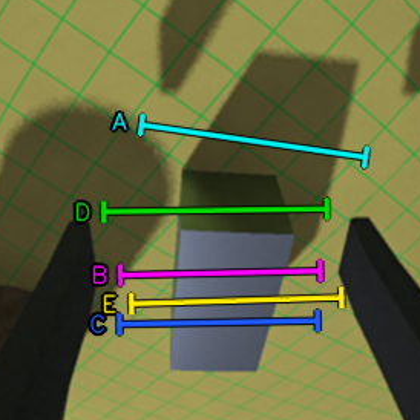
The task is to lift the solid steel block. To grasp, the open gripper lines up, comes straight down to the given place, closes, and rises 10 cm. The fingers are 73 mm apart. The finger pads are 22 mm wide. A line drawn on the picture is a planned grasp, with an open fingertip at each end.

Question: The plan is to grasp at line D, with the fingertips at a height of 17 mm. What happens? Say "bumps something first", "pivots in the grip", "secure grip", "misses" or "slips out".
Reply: secure grip
